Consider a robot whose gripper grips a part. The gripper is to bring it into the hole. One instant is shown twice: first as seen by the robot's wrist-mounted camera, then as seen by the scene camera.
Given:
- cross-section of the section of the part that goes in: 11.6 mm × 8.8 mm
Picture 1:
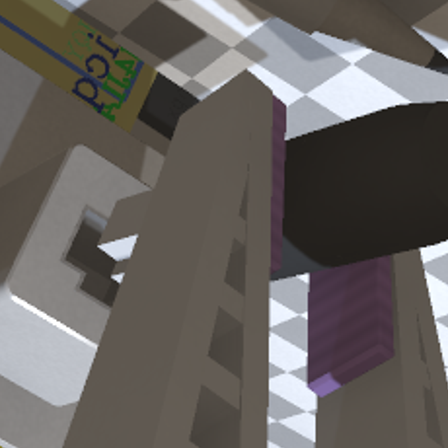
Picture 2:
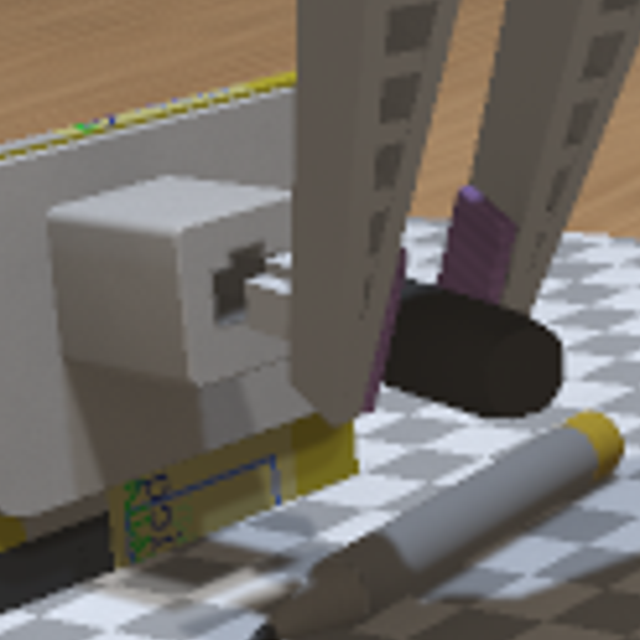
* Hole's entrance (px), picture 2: (249, 289)
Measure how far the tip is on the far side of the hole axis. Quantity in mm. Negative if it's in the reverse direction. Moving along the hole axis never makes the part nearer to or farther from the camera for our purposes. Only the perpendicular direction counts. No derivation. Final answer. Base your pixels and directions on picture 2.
0.0
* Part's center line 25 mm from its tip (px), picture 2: (394, 330)
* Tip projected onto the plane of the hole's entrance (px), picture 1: (116, 259)
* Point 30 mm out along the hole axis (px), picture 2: (409, 314)
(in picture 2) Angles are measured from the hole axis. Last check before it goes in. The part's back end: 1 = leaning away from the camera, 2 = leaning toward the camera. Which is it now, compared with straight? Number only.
2
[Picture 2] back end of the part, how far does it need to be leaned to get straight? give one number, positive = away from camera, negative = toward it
+7°
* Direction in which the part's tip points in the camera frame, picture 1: [-0.66, 0.23, 0.71]
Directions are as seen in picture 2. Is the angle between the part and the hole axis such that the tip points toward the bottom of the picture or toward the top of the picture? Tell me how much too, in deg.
5° up
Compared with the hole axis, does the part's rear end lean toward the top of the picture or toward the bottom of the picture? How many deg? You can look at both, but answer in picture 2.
5° down
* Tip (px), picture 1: (140, 249)
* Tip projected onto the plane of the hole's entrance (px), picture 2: (249, 289)
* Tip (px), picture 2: (281, 294)
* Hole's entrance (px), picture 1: (116, 259)
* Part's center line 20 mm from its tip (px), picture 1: (249, 219)
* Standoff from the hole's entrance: 6.3 mm
